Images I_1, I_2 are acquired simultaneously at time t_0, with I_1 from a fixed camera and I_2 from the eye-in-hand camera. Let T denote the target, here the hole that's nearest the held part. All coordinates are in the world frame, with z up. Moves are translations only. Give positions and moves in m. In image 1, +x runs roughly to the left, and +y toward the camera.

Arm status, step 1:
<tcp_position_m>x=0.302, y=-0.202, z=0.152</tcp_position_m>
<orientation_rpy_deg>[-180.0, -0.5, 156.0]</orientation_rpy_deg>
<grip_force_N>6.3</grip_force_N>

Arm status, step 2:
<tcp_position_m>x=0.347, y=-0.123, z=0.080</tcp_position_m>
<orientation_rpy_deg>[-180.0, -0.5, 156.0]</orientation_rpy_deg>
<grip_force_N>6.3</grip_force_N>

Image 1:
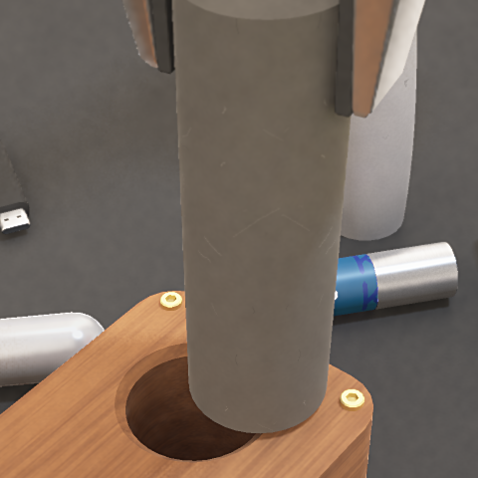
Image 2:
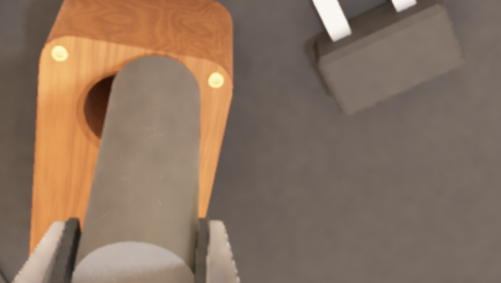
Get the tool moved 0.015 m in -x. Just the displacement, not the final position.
x=-0.015, y=0.000, z=0.000

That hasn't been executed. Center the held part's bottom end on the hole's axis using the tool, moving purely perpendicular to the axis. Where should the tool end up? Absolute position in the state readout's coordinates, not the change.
x=0.359, y=-0.119, z=0.080

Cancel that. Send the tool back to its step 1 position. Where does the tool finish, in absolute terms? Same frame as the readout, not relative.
x=0.302, y=-0.202, z=0.152
